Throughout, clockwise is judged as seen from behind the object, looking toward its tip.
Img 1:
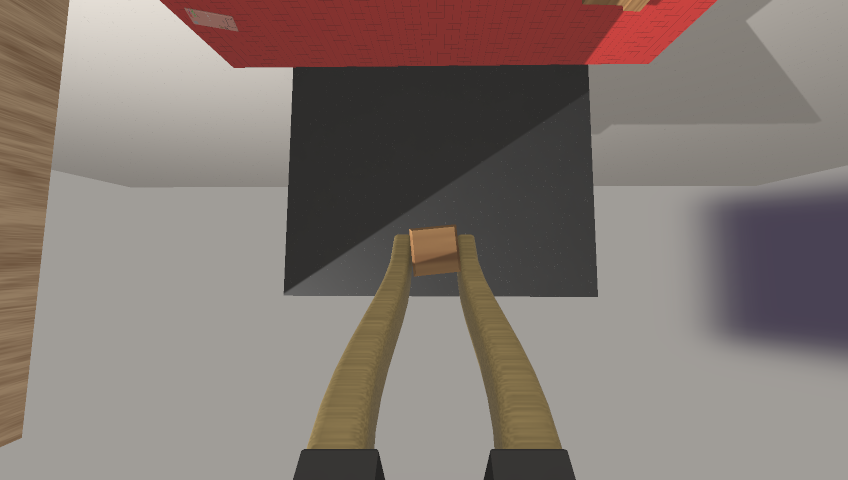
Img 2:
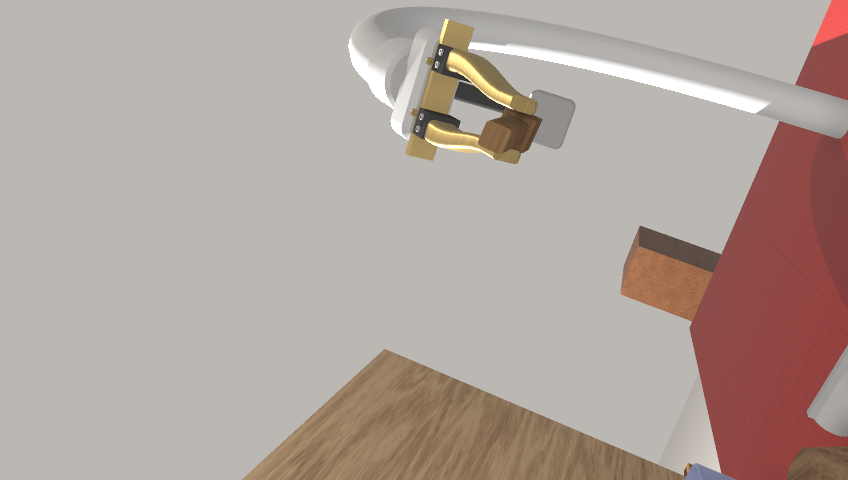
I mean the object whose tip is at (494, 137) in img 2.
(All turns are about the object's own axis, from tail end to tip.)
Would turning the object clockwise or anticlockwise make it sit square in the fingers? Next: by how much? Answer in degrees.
clockwise, 6 degrees
